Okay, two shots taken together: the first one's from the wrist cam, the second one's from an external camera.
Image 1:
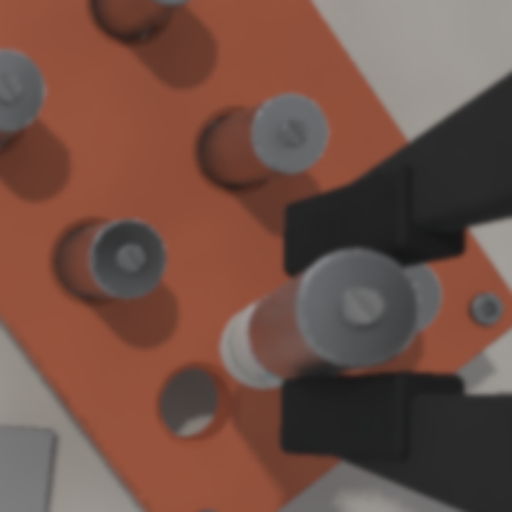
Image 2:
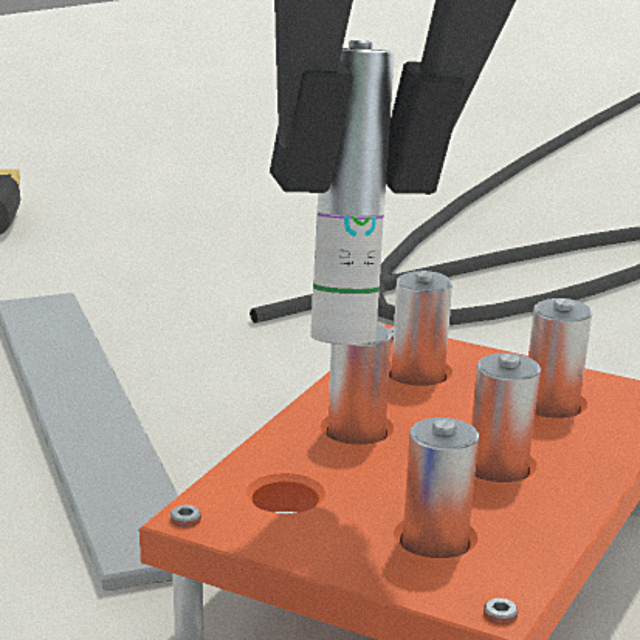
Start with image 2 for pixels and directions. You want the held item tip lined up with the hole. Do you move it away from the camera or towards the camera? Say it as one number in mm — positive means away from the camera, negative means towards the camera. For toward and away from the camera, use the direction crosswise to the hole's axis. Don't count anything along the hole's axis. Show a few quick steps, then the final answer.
Image 2: tip at (342, 339), hole at (285, 492)
Image 1: tip at (262, 347), hole at (198, 405)
Let g be the gap along the axis, d the offset away from image 2's camera, and s the offset to the right in image 2
s ≈ 8.8 mm
In image 2 it looks 24.8 mm out along the axis: 0.86 g + 0.51 d - 0.01 s = 24.8
In image 1 it looks 5.2 mm out along the axis: 0.35 g - 0.93 d + 0.13 s = 5.2
Solving: g = 25.8 mm, d = 5.3 mm
=> -5.3
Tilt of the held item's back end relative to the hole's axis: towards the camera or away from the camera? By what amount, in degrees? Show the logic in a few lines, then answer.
If it were straight, the held item would be seen about 66° from end-on
It's seen about 80° from end-on
Its back end leans 80 - 66 = 14° away from the camera, so its tip points towards the camera
=> away, 14 degrees
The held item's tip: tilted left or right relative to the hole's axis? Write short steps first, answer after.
Tip at (342, 339)
30 mm back along its center line: (354, 145)
If it were straight, that would be at (349, 154)
The difference has a component of 5.5 px right
At about 6.61 px/mm, that's 5.5 / 6.61 = 0.8 mm
Its back end leans asin(0.8 / 30) = 2° that way, so its tip points left
=> left
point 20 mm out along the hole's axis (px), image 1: (251, 421)
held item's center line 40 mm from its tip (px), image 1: (346, 312)
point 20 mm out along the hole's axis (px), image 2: (287, 385)
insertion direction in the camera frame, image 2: [0.00, 0.84, 0.54]
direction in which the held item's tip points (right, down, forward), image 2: [-0.04, 0.95, 0.32]
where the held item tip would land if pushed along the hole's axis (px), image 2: (337, 477)
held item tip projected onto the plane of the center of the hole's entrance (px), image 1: (192, 337)
